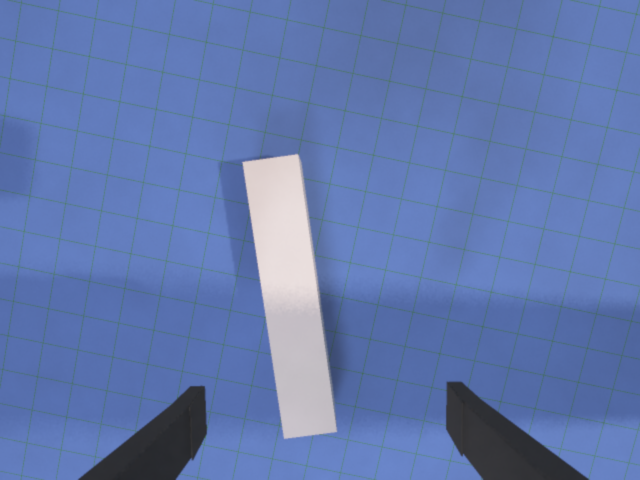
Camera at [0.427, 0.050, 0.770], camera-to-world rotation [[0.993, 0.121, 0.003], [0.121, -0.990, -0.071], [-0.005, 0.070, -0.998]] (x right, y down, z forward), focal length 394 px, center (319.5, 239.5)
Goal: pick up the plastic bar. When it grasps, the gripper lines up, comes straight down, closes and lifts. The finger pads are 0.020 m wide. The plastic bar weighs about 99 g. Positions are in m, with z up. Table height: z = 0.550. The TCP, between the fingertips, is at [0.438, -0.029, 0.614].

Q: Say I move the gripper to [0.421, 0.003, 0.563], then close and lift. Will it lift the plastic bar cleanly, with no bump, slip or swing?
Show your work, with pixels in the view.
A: Open fingertips: [208, 300] and [391, 297]
Their height above the table: 0.013 m
Way in: clear.
The fingers overlap it by 0.017 m from their tips.
Width at the pads: 0.028 m
Once gripped, the pads press on it head-on.
Weight: about 99 g
Center of mass: [293, 293], 0.003 m horizontally from the middle of where it's gripped
The pads can hold that.
Answer: Yes.
